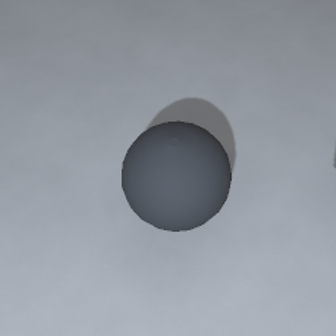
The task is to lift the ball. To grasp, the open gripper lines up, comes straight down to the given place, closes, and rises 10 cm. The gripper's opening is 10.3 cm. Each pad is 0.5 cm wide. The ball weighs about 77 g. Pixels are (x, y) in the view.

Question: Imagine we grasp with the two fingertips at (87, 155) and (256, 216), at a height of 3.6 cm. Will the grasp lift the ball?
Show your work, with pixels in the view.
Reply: Way in: clear.
The fingers overlap it by 2.6 cm from their tips.
Width at the pads: 5.9 cm
Once gripped, the pads press on it about 15° from head-on.
Weight: about 77 g
Center of mass: (176, 176), 1.0 cm horizontally from the middle of where it's gripped
The pads can hold that.
Answer: Yes.
